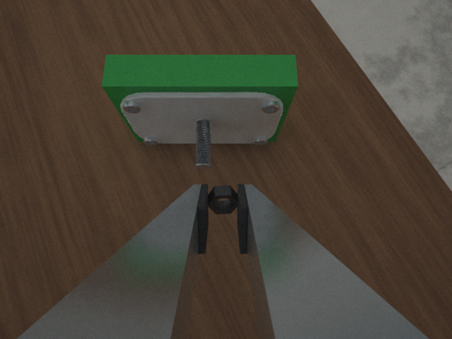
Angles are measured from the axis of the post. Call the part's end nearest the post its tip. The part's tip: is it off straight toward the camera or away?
Away, by 31°.

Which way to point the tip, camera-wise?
Toward the camera.

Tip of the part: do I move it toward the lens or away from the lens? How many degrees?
Toward the lens, 31°

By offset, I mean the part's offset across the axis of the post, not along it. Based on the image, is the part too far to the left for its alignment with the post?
No

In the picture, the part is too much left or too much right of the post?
Too much right
